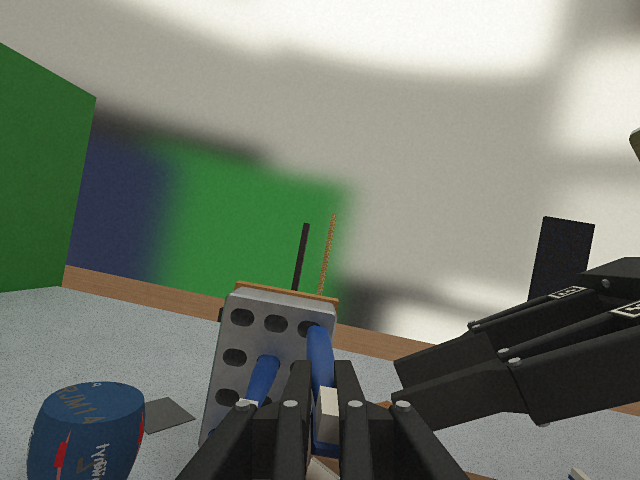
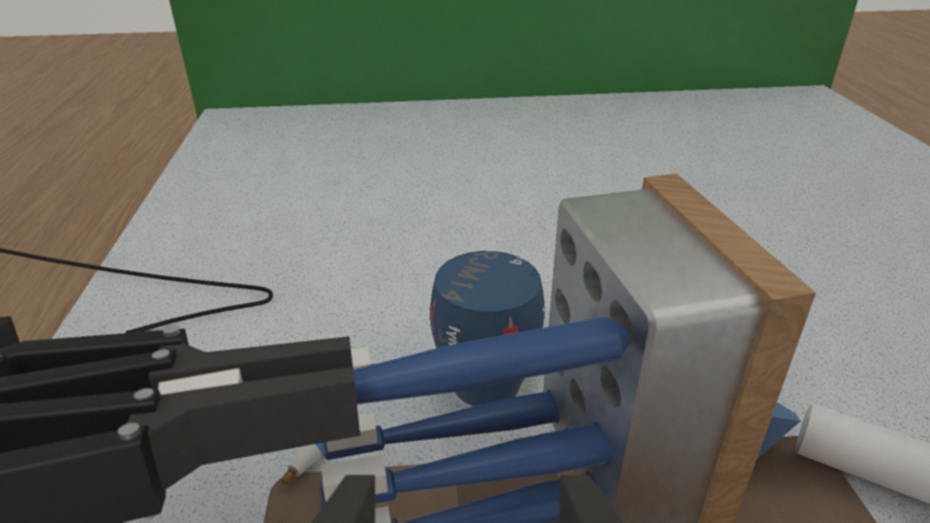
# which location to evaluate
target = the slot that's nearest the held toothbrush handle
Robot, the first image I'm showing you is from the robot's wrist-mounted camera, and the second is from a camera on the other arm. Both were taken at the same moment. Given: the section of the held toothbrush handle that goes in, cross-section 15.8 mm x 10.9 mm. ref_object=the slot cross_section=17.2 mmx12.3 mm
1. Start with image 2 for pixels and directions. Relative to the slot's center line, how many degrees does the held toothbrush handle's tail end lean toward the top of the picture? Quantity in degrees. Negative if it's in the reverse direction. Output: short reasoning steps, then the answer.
Leading end at [622, 335]
50 mm back along its center line: [472, 364]
If it were straight, that would be at [471, 360]
The difference has a component of 4.0 px toward the bottom of the picture
At about 3.3 px/mm, that's 4.0 / 3.3 = 1.2 mm
Its tail end leans asin(1.2 / 50) = 1° that way, so its leading end points toward the top of the picture
Final answer: -1

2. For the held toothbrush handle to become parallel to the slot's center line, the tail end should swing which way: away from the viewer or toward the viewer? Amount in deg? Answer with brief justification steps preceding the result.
If it were straight, the held toothbrush handle would be seen about 67° from end-on
It's seen about 66° from end-on
Its tail end leans 67 - 66 = 1° toward the viewer, so its leading end points away from the viewer
Final answer: away, 1°

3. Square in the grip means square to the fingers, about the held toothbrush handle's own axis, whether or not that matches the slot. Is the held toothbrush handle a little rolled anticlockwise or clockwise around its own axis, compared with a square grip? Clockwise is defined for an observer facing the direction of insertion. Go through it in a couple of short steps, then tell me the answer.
Across its leading end, its midline runs from [621, 343] to [623, 328]
Square in the fingers, that would run from [622, 344] to [622, 326]
So it's rolled about 11° clockwise
Final answer: clockwise

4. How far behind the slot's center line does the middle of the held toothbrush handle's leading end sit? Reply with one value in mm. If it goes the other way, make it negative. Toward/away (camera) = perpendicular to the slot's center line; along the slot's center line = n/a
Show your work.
Image 2: leading end at [622, 335], slot at [620, 322]
Image 1: leading end at [317, 332], slot at [309, 329]
Let g be the gap along the axis, d the offset away from image 2's camera, and s the offset downward in image 2
s ≈ 4.3 mm
In image 2 it looks 0.2 mm out along the axis: 0.92 g + 0.4 d = 0.2
In image 1 it looks 6.2 mm across the axis (right is positive): -0.81 d + 0.59 s = 6.2
Solving: g = 2.2 mm, d = -4.5 mm
Final answer: -4.5

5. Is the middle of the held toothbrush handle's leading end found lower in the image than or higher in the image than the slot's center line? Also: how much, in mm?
lower, 4.3 mm

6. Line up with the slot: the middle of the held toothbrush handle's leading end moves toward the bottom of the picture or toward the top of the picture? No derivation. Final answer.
up
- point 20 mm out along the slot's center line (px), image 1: [308, 337]
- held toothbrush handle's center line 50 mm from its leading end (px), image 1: [320, 356]
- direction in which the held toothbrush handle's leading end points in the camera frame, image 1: [-0.04, -0.02, 1.00]
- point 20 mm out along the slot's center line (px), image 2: [563, 331]
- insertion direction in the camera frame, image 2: [0.97, -0.13, 0.19]
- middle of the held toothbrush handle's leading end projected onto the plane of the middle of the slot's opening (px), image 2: [628, 334]
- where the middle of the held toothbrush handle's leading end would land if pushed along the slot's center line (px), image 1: [317, 331]
